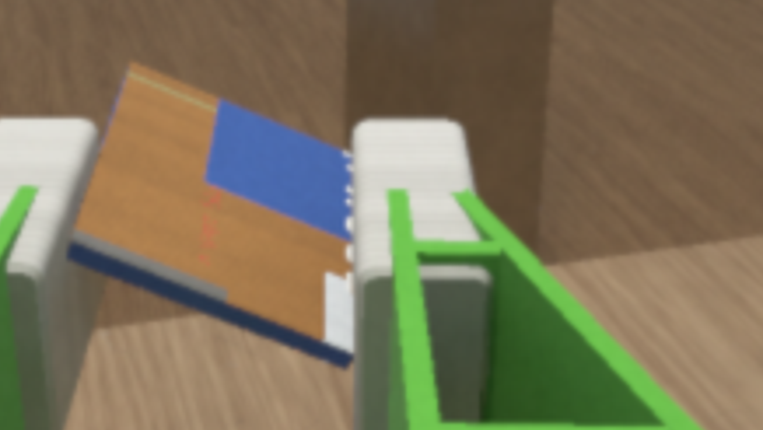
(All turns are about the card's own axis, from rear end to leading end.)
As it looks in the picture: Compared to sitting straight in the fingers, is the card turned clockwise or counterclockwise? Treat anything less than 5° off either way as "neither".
Clockwise

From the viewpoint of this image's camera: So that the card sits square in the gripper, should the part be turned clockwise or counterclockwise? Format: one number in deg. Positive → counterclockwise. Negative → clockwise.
25

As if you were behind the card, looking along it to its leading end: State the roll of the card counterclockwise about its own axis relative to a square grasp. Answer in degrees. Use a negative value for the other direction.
-25

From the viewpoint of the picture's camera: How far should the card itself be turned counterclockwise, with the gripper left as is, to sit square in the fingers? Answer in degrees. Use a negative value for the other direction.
25
